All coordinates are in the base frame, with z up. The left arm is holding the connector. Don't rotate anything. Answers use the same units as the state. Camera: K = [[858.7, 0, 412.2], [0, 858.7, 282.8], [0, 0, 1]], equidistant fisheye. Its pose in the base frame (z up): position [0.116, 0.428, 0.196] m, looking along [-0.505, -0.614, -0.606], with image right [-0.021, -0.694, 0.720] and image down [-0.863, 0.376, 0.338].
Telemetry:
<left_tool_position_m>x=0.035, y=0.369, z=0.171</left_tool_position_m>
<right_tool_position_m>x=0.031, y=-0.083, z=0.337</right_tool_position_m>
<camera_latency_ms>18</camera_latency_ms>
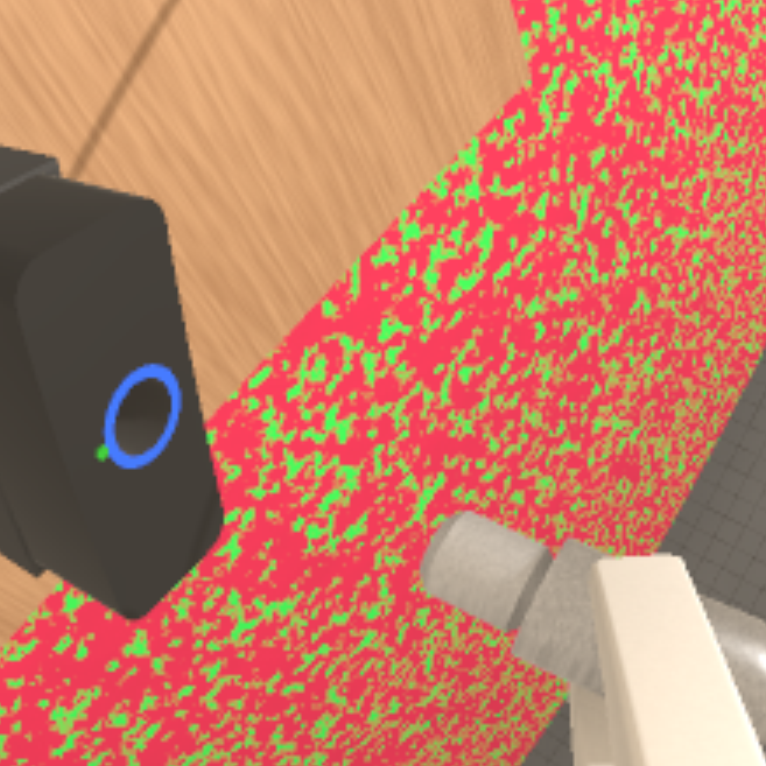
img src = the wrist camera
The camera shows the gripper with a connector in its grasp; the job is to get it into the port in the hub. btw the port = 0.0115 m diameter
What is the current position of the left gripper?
x=0.035, y=0.369, z=0.171
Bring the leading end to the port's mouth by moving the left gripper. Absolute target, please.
x=0.040, y=0.383, z=0.129
